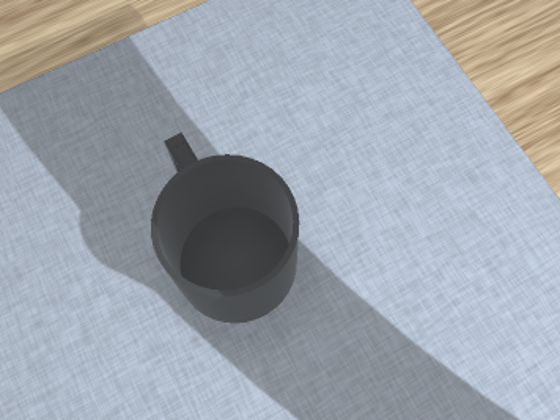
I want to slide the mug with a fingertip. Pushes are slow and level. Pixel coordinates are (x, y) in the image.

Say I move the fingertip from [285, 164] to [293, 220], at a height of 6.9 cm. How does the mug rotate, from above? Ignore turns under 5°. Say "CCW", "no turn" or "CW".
CW
